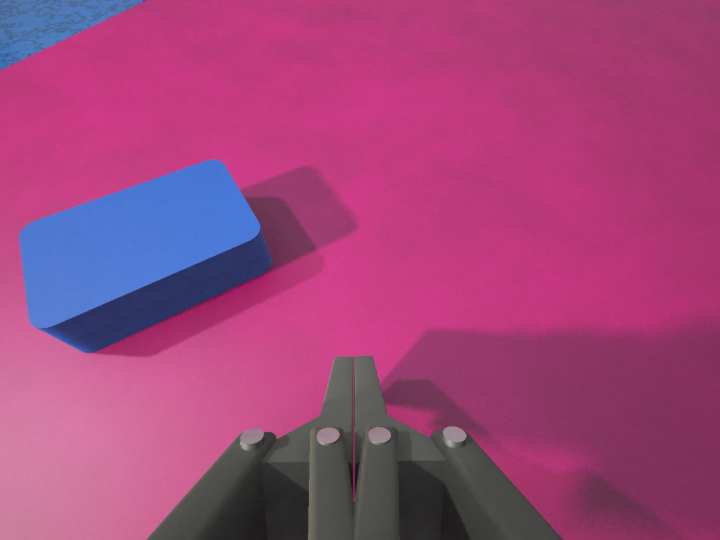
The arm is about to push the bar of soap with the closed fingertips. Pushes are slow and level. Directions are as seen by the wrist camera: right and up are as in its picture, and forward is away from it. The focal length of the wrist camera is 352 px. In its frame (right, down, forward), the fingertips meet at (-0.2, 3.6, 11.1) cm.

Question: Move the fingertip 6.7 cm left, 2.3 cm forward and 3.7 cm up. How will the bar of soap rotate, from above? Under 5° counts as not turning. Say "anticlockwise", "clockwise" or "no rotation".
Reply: no rotation

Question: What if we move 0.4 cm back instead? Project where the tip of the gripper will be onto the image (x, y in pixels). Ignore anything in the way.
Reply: (353, 389)

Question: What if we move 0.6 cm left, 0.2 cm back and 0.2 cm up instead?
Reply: (335, 379)

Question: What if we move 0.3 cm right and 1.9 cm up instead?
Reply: (362, 324)
